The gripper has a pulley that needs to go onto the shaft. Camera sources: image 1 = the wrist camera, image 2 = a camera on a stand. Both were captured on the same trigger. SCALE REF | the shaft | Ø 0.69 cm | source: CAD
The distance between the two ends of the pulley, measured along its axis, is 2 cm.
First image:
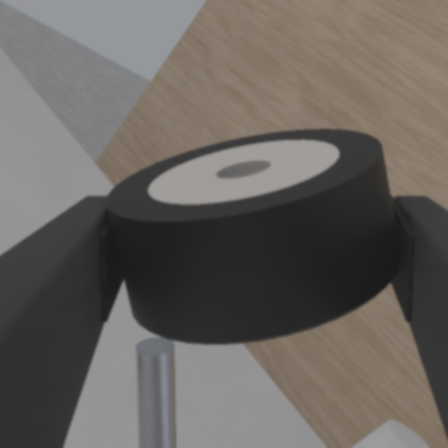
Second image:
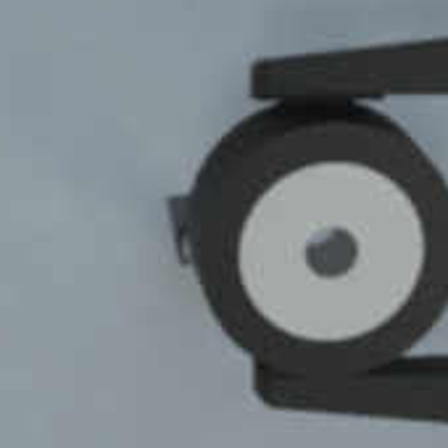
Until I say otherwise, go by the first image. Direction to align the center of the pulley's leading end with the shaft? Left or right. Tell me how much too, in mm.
Left, 19.4 mm
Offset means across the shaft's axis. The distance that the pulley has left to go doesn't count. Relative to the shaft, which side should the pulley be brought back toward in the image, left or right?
Left
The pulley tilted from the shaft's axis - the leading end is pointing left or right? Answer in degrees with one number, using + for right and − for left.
+11
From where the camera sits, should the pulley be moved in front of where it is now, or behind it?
behind
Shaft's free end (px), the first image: (155, 346)
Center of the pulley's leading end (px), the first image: (266, 279)
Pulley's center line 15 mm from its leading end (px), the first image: (249, 196)
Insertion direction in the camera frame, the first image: [0.00, 0.98, 0.19]
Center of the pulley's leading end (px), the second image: (312, 219)
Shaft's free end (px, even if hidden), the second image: (284, 316)
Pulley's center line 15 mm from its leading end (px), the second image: (326, 244)
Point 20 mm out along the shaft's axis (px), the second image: (301, 331)
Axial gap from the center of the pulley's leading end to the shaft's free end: 13.8 mm
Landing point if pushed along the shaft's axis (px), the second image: (299, 212)
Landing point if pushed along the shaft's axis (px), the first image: (266, 354)
